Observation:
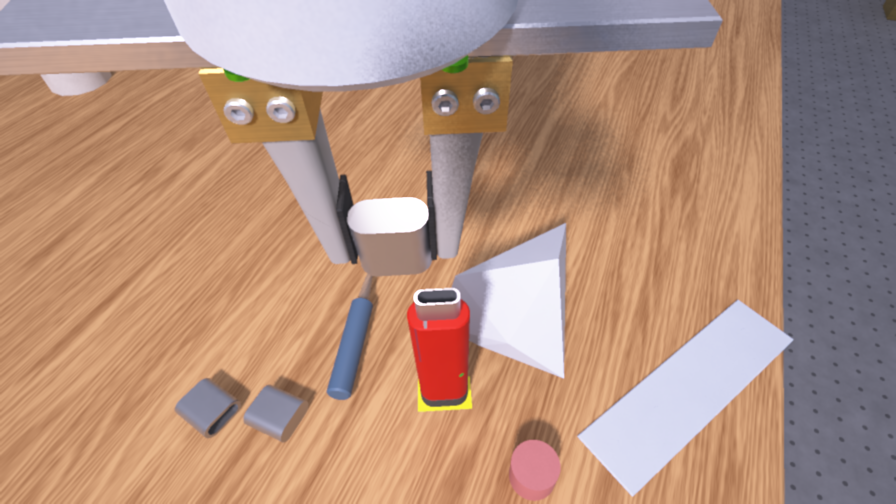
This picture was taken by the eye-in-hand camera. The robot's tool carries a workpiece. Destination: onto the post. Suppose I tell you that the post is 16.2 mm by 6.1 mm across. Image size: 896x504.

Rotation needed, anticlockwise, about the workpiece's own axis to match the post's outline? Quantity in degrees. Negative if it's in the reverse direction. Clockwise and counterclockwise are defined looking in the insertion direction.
0
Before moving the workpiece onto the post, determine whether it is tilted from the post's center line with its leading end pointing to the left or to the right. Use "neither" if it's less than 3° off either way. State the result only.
neither
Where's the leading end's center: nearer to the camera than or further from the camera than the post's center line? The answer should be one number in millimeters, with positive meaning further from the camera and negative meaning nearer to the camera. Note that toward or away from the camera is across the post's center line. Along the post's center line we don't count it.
-1.8
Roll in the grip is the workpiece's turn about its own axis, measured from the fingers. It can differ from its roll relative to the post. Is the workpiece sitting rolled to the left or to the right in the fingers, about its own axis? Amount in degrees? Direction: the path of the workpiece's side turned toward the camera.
0°
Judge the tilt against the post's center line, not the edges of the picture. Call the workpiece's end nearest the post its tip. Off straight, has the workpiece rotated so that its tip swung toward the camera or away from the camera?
Away from the camera
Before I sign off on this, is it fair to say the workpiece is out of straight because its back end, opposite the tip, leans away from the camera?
No
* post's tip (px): (437, 296)
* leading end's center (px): (396, 260)
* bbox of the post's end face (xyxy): [414, 288, 460, 304]
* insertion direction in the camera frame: [0.01, 0.58, 0.81]
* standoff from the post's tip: 27.7 mm
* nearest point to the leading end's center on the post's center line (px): (433, 250)
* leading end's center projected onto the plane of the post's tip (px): (405, 305)
